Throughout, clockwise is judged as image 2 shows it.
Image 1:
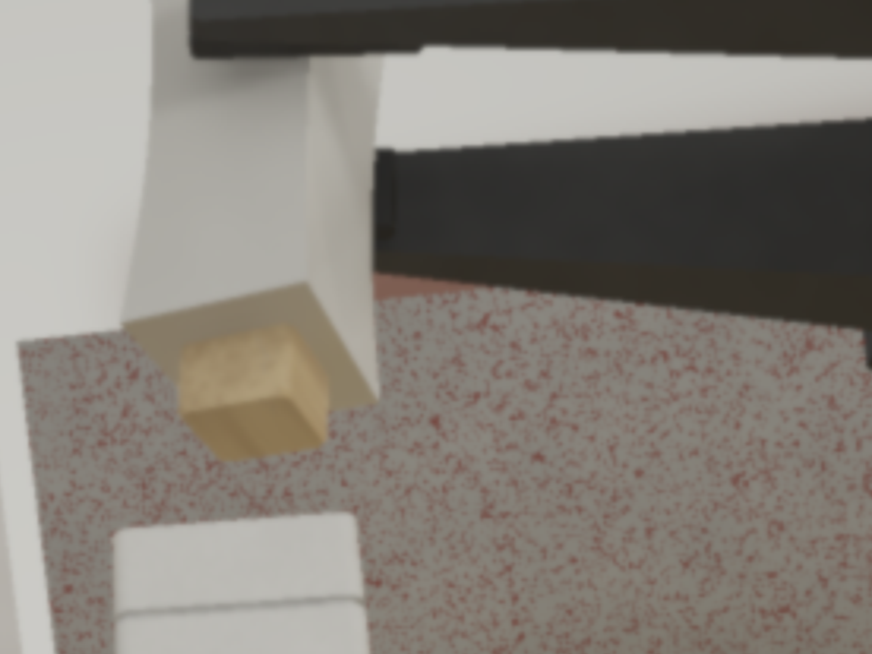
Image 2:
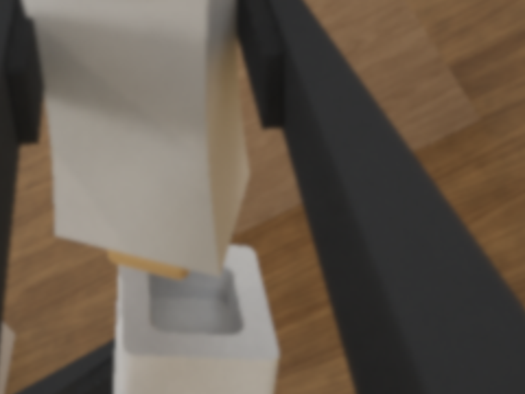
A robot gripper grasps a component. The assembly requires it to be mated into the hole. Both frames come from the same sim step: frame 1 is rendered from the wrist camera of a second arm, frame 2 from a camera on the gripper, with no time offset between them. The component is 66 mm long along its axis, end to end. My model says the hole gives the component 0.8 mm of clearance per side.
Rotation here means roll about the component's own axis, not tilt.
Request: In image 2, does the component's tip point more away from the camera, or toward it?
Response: away
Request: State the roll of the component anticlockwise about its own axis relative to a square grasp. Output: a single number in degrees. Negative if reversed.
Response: -21
